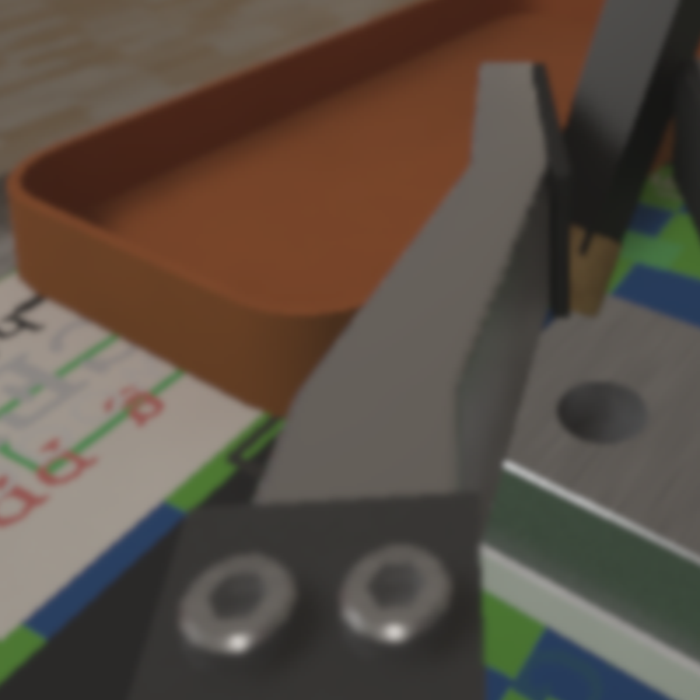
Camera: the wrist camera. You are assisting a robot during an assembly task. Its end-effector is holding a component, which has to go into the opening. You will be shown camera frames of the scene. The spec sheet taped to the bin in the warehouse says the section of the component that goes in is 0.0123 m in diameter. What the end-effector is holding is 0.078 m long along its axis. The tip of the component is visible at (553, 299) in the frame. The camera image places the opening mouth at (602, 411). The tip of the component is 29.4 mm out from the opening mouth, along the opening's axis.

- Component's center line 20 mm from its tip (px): (606, 153)
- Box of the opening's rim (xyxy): [556, 381, 648, 444]
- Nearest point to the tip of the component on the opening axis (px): (605, 235)
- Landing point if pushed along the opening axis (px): (552, 492)
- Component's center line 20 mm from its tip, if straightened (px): (554, 157)
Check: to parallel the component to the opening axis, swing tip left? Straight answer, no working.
No
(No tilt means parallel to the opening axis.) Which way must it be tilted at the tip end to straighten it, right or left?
right
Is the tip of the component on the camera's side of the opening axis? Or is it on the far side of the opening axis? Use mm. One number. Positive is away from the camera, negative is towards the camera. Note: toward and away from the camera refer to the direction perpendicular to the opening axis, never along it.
-16
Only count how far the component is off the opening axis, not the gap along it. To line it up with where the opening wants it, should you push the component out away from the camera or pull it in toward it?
Push out
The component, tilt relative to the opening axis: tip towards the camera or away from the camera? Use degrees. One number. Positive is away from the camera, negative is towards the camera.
-28
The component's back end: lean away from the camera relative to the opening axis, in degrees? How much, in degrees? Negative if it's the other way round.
+28
